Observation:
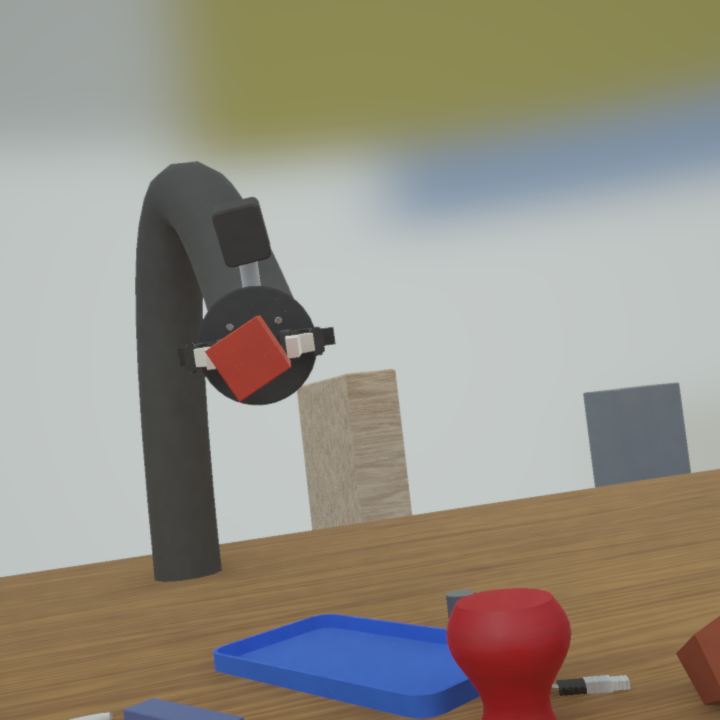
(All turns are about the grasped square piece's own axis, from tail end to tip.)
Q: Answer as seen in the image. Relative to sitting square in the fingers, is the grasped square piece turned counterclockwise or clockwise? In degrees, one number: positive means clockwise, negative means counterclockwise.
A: -26

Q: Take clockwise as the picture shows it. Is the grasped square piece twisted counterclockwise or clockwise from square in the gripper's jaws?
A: counterclockwise

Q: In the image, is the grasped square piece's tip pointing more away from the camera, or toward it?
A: toward
